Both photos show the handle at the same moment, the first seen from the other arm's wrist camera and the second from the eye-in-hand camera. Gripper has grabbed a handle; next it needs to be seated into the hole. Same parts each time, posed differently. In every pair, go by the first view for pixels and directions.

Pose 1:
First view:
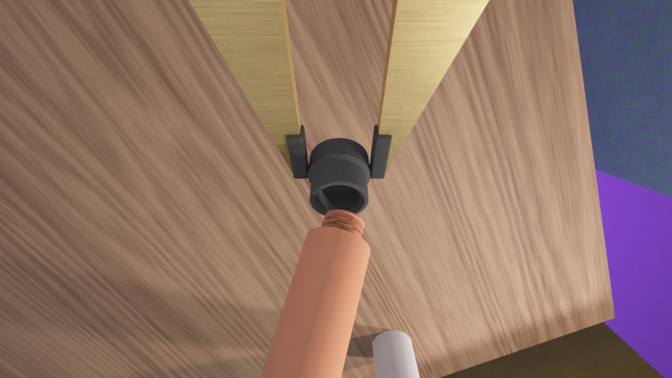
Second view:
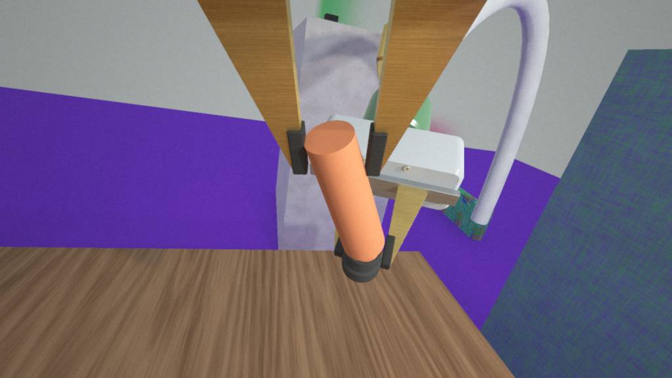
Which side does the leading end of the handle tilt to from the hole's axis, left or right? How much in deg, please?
right, 14.3°

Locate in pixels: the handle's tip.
(344, 220)

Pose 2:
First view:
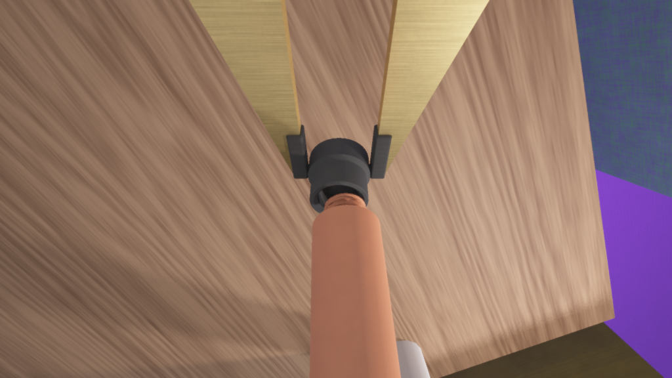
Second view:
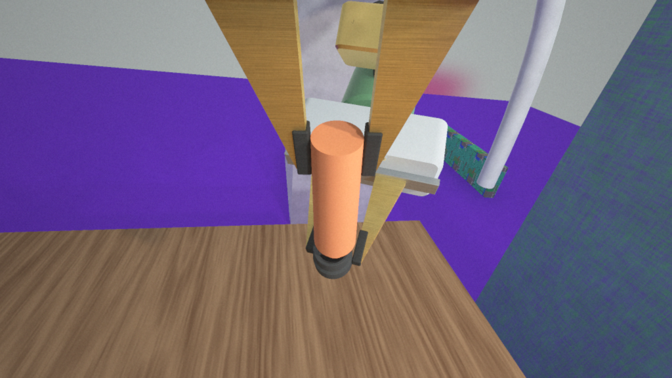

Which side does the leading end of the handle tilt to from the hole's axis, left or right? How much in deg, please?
left, 1.7°

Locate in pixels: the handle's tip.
(344, 207)

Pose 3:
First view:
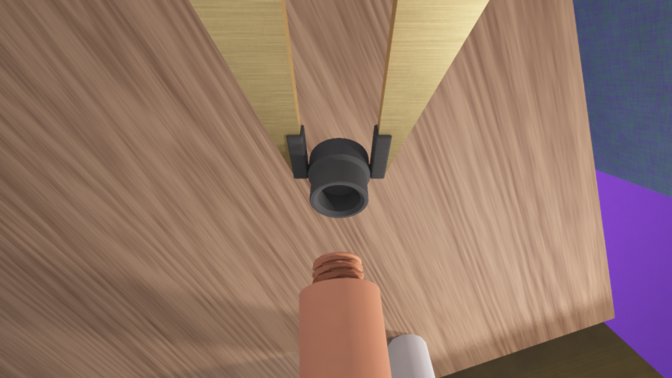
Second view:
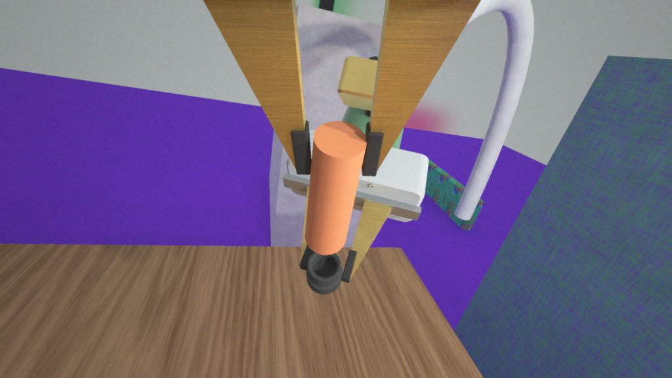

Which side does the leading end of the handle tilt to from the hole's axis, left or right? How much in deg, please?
left, 4.0°

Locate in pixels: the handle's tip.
(337, 262)

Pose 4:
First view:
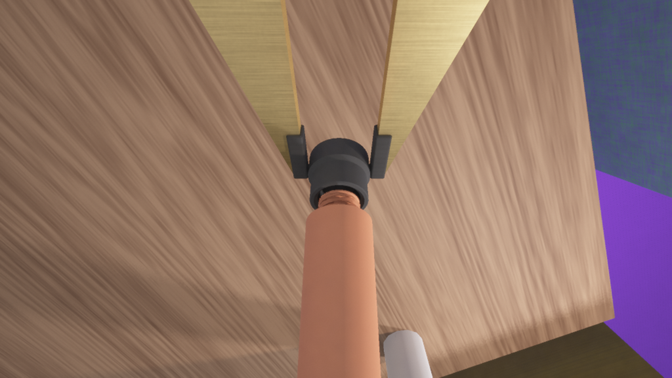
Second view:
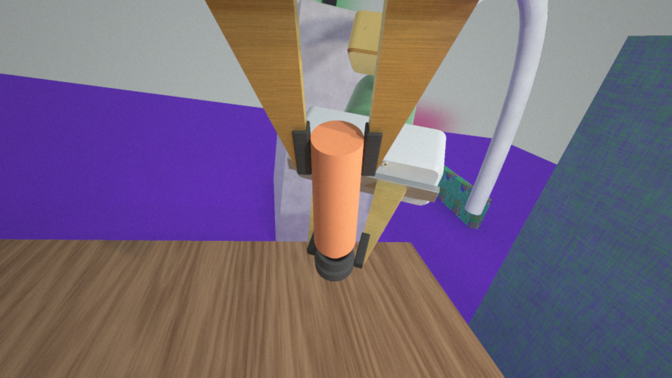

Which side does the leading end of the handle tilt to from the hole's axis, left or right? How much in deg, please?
0.0°

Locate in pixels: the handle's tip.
(339, 202)

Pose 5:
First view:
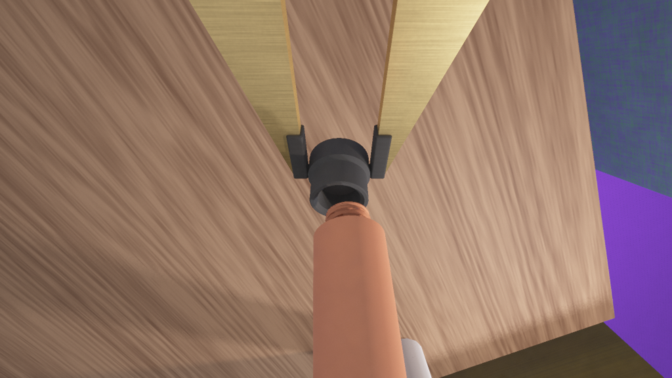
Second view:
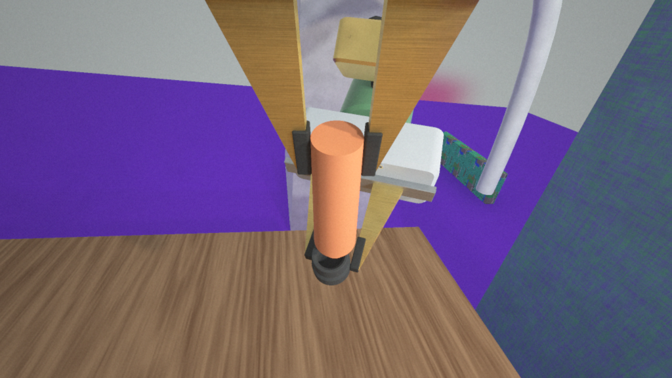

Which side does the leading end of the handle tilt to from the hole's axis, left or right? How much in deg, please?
left, 2.1°

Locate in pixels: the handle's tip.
(347, 215)
